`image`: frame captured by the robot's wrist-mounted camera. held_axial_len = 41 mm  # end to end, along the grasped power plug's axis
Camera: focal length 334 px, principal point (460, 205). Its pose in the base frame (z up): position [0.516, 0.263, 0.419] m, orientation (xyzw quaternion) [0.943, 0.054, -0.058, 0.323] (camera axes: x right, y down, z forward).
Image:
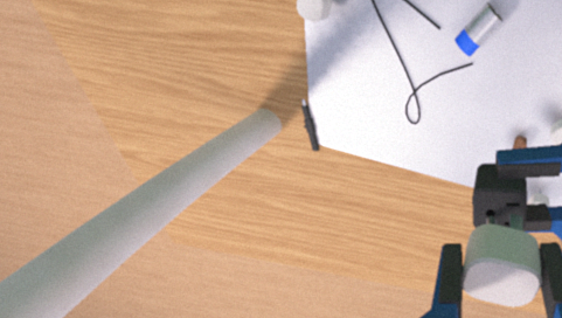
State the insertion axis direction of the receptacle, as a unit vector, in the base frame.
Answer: [-0.02, -0.01, -1.00]

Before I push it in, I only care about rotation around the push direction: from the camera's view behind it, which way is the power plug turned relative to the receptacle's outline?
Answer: Clockwise

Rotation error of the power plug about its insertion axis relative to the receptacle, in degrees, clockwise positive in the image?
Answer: +14

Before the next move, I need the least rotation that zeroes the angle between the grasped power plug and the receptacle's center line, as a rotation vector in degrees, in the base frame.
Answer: [0, 0, 0]

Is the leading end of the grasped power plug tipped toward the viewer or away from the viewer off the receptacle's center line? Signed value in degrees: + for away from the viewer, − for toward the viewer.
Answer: 0

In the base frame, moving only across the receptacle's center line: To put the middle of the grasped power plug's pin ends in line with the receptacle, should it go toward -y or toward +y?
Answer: +y

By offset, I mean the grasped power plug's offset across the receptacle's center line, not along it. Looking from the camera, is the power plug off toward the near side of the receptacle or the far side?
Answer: Far side

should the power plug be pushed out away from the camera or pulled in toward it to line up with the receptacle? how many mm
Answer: pulled in toward the camera, 3 mm

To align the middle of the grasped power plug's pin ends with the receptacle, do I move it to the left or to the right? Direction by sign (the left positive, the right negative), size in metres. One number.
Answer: 0.000
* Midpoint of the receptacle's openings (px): (502, 214)
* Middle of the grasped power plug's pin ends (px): (502, 222)
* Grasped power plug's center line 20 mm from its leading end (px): (501, 249)
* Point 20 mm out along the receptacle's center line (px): (500, 240)
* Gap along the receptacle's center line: 0.002 m
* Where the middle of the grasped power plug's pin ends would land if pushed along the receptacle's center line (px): (502, 219)
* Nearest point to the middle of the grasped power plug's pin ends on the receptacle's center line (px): (501, 216)
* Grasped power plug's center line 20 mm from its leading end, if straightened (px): (501, 249)
